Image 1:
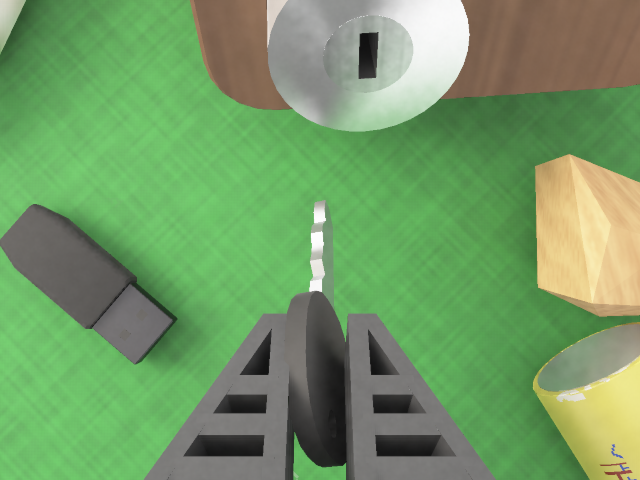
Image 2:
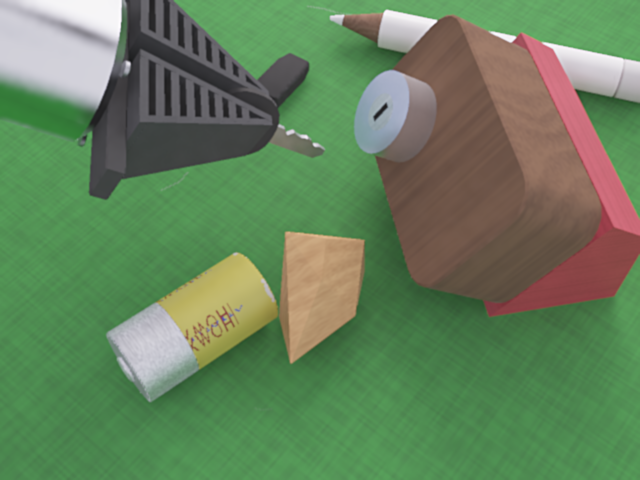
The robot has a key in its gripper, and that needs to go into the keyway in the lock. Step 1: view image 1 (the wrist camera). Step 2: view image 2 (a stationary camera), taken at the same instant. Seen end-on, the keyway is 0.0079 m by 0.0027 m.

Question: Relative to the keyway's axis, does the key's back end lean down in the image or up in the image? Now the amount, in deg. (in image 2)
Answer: 2° up
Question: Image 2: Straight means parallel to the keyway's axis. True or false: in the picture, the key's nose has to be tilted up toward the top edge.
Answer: True
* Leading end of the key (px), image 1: (321, 204)
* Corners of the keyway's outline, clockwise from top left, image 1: (359, 33), (378, 31), (376, 77), (358, 78)
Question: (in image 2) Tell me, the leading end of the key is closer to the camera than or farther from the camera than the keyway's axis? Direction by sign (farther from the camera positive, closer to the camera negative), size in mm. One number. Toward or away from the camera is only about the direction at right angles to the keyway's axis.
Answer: 25.8
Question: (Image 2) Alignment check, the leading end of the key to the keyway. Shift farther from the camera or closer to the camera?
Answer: Closer
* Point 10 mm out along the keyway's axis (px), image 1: (376, 101)
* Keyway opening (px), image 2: (380, 111)
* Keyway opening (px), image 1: (368, 56)
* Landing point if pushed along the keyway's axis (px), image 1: (321, 201)
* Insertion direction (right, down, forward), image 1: [-0.06, -0.79, 0.60]
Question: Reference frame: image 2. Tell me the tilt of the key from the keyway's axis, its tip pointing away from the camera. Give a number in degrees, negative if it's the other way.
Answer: -3
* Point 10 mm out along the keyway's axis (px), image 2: (357, 103)
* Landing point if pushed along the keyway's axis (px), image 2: (324, 151)
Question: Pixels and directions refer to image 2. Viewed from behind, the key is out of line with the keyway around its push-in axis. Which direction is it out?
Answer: Counterclockwise
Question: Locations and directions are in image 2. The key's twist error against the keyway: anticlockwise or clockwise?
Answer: The twist error is anticlockwise.
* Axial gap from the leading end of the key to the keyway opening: 0.9 mm
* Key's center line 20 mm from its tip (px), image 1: (322, 296)
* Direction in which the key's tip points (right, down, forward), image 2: [0.82, 0.24, 0.52]
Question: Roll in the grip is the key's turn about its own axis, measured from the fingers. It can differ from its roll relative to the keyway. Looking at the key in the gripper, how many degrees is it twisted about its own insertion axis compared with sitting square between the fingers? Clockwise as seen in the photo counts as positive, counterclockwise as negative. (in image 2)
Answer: -18°
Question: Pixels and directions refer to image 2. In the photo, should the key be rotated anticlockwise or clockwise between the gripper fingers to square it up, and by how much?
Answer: It should be rotated 18° clockwise between the fingers.
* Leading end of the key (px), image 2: (322, 151)
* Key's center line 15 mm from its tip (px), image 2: (289, 138)
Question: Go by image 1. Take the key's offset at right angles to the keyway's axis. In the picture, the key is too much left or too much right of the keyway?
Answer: Too much left
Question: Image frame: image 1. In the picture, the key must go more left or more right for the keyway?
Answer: More right
